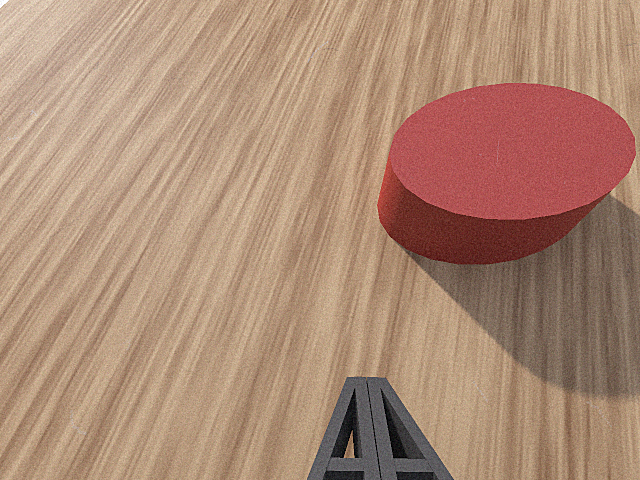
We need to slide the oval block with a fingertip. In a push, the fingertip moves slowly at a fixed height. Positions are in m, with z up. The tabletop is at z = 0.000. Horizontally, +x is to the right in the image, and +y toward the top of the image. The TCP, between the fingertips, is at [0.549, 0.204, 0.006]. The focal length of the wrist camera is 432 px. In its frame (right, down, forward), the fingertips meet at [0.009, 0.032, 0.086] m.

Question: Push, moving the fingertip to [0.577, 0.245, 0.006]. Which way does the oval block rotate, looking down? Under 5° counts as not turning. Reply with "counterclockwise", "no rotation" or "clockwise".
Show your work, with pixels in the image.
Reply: The push goes from [364, 398] to [468, 222].
In the image, it goes mostly up.
The center of mass is at [496, 173]. Projected to the push's height, it's at [490, 184].
The push's line passes through the center of mass.
Pushing up, through the center of mass, slides it with almost no turn.
Answer: no rotation

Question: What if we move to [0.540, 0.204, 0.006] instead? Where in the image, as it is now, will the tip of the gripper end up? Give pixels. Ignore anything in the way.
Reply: [320, 398]

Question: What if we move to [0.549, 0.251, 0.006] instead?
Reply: [355, 201]
